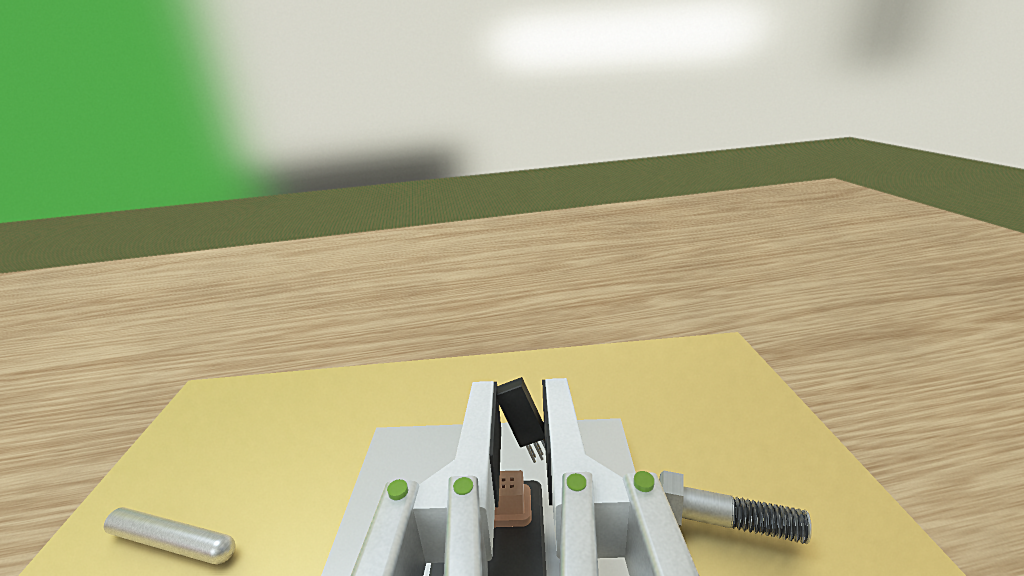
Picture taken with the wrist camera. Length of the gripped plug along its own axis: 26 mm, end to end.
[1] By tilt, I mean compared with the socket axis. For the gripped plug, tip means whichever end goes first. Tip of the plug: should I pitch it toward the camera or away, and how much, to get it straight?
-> Away, 13°
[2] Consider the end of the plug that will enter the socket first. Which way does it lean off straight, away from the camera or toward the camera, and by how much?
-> Toward the camera, 13°
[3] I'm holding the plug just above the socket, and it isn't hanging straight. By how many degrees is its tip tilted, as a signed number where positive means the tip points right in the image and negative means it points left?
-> 20°
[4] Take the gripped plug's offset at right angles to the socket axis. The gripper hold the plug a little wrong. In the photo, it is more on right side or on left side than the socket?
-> Right side
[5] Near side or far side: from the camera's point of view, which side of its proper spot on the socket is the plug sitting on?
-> Far side
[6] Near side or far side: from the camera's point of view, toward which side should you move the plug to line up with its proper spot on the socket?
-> Near side
